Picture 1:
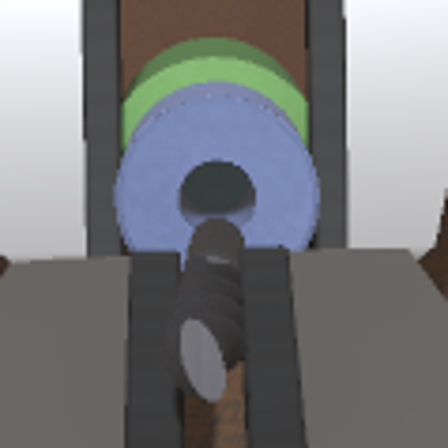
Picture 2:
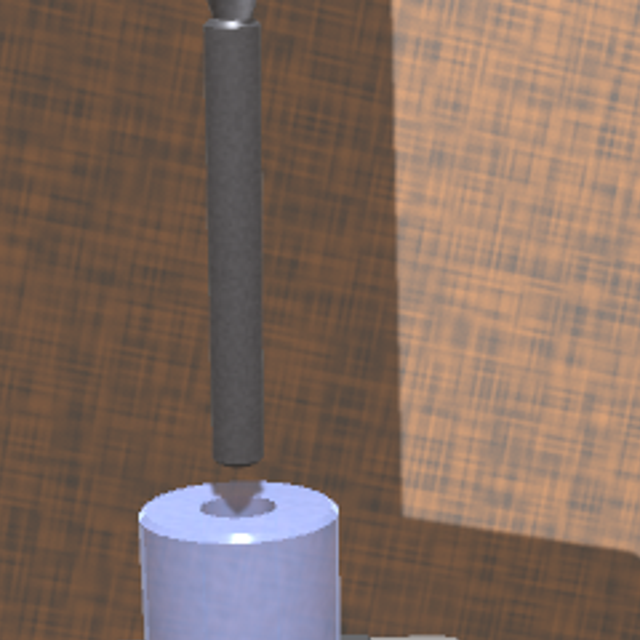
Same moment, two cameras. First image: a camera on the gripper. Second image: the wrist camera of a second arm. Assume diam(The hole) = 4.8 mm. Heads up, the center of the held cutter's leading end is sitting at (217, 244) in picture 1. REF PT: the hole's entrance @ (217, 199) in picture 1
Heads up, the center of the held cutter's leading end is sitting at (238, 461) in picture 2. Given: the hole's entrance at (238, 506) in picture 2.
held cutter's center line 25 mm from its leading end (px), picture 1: (212, 281)
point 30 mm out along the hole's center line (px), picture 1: (221, 263)
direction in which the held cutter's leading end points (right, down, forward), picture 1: [0.03, -0.12, 0.99]
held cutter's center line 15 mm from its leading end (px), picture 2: (234, 221)
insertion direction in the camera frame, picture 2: [0.04, 0.93, 0.38]
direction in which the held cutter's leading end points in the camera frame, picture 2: [0.02, 0.91, 0.42]
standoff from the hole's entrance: 2 mm
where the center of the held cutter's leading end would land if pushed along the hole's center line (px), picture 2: (239, 495)
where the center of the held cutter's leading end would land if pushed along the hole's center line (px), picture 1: (216, 239)

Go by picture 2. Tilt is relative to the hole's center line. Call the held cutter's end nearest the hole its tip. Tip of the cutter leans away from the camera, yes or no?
Yes

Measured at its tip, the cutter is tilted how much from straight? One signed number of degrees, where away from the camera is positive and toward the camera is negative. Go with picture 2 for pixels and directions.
+3°

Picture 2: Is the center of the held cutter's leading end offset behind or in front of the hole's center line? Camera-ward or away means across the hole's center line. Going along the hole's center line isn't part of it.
behind

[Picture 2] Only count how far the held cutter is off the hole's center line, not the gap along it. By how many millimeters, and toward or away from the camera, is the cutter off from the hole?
2 mm away from the camera.

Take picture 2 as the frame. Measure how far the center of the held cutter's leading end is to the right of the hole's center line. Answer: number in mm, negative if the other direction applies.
0

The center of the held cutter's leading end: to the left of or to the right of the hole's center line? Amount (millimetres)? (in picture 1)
0 mm

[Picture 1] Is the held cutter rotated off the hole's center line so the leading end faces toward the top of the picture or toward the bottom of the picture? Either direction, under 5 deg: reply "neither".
neither

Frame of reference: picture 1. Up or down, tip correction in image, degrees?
Up 3°
